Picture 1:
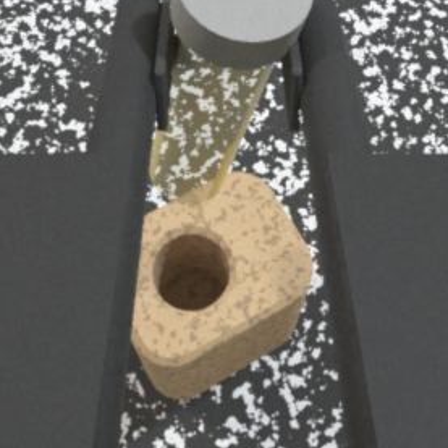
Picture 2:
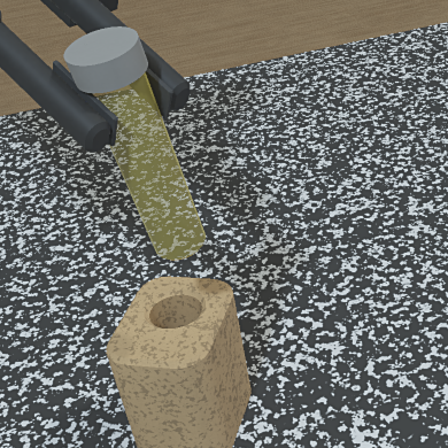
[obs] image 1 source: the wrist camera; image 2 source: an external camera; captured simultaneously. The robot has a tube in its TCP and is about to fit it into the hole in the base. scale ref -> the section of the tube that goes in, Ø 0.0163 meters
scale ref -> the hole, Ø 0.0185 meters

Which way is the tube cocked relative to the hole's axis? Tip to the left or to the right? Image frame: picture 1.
Left
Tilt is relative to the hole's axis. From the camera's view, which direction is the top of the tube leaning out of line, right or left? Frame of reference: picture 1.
Right
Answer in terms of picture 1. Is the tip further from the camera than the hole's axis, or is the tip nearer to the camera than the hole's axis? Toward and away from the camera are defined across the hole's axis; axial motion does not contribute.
Further
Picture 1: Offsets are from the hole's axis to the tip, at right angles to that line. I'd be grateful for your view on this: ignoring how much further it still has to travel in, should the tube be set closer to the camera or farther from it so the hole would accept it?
closer
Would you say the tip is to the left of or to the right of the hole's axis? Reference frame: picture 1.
Right
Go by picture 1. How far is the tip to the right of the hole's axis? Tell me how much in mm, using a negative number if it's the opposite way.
1.3
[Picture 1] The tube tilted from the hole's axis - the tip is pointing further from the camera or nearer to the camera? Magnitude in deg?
1° further
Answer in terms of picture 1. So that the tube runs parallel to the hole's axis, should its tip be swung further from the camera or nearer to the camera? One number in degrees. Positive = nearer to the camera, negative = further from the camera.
1
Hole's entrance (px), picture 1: (190, 269)
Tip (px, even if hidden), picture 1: (187, 169)
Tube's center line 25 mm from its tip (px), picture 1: (203, 118)
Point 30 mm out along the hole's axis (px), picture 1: (186, 228)
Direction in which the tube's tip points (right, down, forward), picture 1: [-0.15, 0.51, 0.85]
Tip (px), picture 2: (181, 244)
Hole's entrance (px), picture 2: (175, 308)
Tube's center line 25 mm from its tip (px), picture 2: (156, 181)
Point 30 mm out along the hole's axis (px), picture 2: (157, 237)
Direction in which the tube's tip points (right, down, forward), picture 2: [0.17, 0.71, 0.69]
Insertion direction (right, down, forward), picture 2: [0.07, 0.79, 0.61]
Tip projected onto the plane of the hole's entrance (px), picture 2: (198, 321)
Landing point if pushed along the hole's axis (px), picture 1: (191, 220)
